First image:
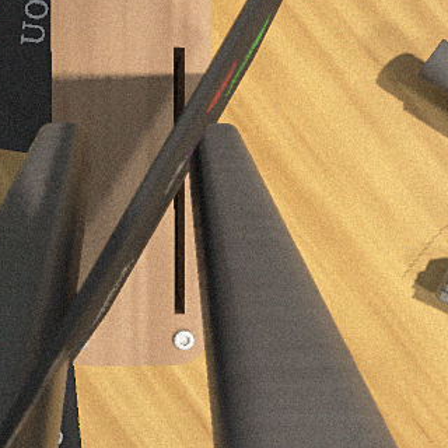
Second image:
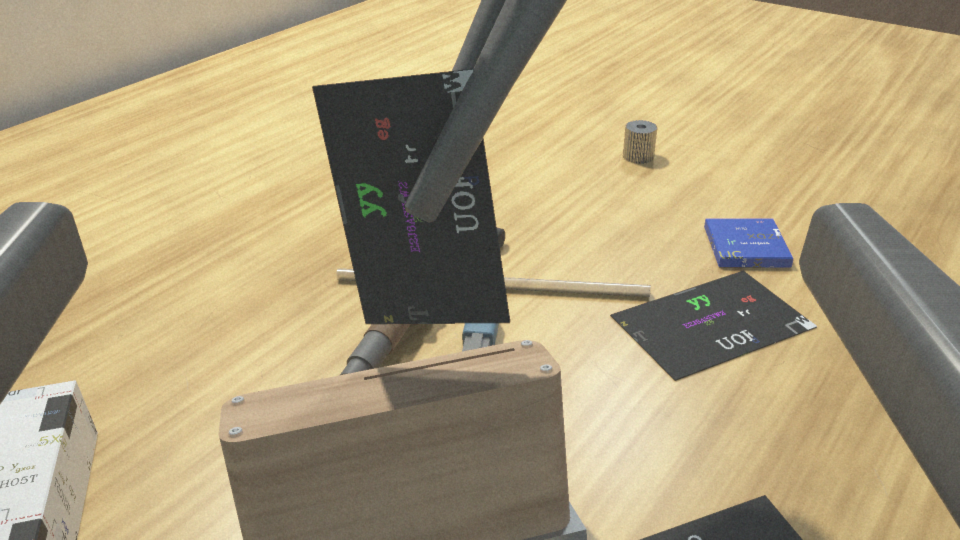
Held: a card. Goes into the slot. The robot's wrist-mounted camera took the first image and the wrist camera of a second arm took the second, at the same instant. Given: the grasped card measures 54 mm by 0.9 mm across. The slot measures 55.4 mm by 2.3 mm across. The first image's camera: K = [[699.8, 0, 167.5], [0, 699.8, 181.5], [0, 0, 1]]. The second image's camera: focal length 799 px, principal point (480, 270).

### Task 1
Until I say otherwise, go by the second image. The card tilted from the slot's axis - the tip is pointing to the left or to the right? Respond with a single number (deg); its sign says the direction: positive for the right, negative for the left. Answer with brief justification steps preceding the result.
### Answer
Tip at (436, 323)
50 mm back along its center line: (410, 188)
If it were straight, that would be at (419, 184)
The difference has a component of 8.9 px to the left
At about 3.05 px/mm, that's 8.9 / 3.05 = 2.9 mm
Its rear end leans asin(2.9 / 50) = 3° that way, so its tip points to the right
So: 3
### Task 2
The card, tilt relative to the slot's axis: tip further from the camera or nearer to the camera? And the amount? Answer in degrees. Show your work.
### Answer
If it were straight, the card would be seen about 67° from end-on
It's seen about 64° from end-on
Its rear end leans 67 - 64 = 3° nearer to the camera, so its tip points further from the camera
So: further, 3°
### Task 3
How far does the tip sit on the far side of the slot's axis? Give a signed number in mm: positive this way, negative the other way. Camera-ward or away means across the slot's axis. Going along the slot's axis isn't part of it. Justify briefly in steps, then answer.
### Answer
Tip at (436, 323), slot at (440, 363)
Gap along the axis ≈ 16.0 mm
Pushed straight in, it lands at (441, 364)
Its miss has a component of 0.8 px nearer to the camera
Scale that way ≈ 1.23 px/mm
Offset = 0.8 / 1.23 = 0.7 mm
So: -0.7
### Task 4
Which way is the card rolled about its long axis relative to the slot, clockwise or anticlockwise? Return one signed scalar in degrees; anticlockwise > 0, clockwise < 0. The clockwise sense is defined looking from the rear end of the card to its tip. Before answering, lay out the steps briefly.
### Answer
Across its tip, its midline runs from (369, 324) to (506, 323)
Matched to the slot, that would run from (364, 341) to (505, 306)
So it's rolled about 30° clockwise
So: -30
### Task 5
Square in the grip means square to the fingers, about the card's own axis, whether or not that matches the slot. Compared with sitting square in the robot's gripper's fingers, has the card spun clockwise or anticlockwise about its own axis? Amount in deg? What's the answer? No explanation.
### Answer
clockwise, 30°
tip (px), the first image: (179, 182)
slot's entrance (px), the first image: (179, 181)
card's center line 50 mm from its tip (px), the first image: (182, 160)
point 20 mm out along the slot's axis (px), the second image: (434, 312)
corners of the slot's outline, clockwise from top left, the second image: (363, 377), (513, 348), (515, 350), (364, 380)
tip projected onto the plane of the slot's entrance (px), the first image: (176, 181)
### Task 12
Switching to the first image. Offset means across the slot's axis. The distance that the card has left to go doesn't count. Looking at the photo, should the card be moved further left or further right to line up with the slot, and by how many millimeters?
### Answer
Further right, 0.7 mm
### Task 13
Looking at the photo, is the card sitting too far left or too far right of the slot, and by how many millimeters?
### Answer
Too far left, 0.7 mm
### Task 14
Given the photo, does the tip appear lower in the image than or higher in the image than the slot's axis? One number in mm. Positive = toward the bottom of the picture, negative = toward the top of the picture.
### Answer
0.0
